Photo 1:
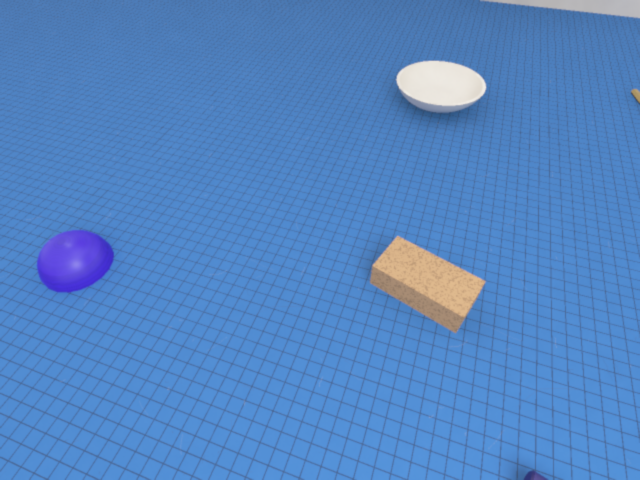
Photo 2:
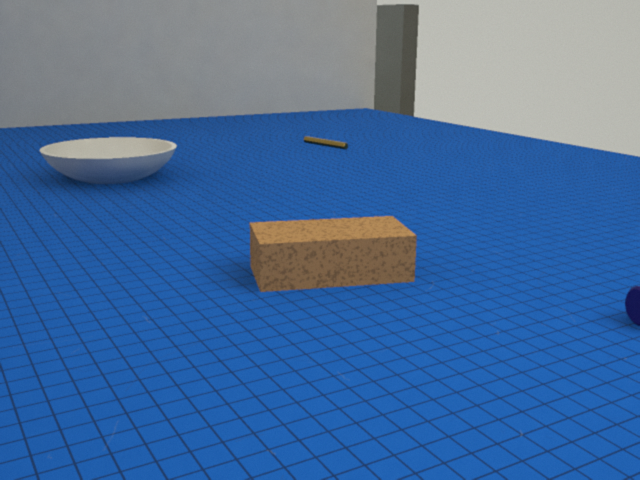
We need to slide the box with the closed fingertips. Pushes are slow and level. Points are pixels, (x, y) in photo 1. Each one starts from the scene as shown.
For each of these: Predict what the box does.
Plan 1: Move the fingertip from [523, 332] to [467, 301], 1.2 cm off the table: It slides along with almost no turn.
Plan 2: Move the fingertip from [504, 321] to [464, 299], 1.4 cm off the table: It slides along with almost no turn.
